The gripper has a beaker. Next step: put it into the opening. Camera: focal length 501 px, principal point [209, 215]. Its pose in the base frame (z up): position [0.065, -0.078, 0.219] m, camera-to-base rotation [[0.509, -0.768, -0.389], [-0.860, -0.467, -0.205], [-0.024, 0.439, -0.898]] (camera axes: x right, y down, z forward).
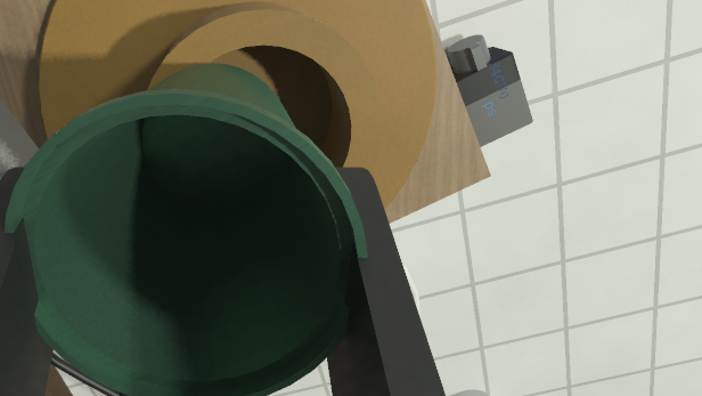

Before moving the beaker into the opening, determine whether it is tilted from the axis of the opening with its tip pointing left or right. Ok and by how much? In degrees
3° right

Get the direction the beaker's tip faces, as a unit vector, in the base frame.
[0.03, -0.05, -1.00]

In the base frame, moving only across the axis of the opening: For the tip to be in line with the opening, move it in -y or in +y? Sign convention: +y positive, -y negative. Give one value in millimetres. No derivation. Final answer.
-8

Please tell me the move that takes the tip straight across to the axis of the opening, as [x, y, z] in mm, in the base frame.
[4.7, -7.6, 0.0]

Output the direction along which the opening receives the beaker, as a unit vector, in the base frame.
[0.00, 0.00, -1.00]
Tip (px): [213, 141]
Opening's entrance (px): [259, 140]
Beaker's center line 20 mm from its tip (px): [204, 181]
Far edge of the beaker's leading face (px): [220, 210]
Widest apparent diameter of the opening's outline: 182 px
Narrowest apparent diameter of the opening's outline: 173 px
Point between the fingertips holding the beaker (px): [190, 188]
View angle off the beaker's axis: 18°
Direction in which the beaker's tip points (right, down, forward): [0.08, -0.44, 0.89]
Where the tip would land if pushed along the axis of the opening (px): [213, 140]
